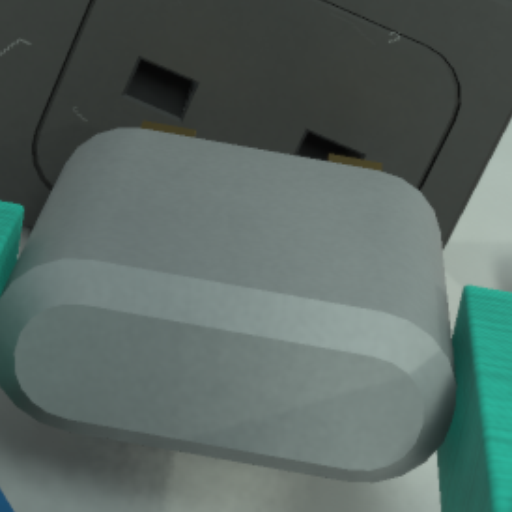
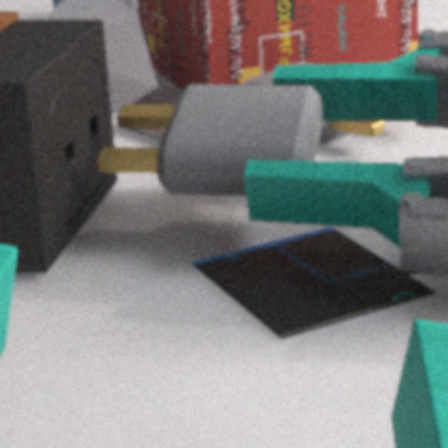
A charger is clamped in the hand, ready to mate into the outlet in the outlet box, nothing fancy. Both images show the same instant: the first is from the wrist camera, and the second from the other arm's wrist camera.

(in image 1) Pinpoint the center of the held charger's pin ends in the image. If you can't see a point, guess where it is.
(259, 156)
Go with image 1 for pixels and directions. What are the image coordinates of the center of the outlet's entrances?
(243, 125)
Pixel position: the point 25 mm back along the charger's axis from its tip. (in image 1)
(245, 239)
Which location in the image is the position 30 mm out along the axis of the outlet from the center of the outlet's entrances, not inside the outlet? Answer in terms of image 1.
(223, 219)
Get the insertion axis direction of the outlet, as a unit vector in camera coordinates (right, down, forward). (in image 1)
[0.06, -0.30, 0.95]
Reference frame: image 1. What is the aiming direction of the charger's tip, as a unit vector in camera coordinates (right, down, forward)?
[0.06, -0.30, 0.95]
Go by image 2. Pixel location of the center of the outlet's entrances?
(82, 139)
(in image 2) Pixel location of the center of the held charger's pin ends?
(110, 137)
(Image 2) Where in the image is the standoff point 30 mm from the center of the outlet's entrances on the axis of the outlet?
(187, 141)
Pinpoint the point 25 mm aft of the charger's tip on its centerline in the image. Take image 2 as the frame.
(197, 138)
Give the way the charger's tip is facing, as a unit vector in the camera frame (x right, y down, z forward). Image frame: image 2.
[-0.98, -0.02, 0.20]
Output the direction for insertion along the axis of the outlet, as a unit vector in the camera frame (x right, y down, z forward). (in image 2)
[-0.98, -0.02, 0.20]
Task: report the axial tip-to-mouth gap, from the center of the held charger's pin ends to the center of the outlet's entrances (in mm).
7 mm
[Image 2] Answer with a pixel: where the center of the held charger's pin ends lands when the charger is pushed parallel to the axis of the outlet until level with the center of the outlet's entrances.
(85, 136)
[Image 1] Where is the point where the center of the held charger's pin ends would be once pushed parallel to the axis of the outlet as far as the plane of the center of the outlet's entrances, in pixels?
(263, 135)
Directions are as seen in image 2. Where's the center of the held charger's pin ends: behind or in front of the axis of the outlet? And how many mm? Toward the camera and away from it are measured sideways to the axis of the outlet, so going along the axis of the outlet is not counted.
behind, 3 mm
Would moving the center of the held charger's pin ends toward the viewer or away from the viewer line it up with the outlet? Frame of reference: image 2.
toward
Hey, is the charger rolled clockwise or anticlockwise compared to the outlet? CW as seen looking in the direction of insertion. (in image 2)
anticlockwise
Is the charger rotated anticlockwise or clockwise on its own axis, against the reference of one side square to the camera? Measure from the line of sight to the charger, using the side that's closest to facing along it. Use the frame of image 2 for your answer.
anticlockwise
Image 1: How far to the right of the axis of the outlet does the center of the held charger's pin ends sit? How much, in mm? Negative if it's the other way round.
3
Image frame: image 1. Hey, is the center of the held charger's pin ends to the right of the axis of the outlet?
yes
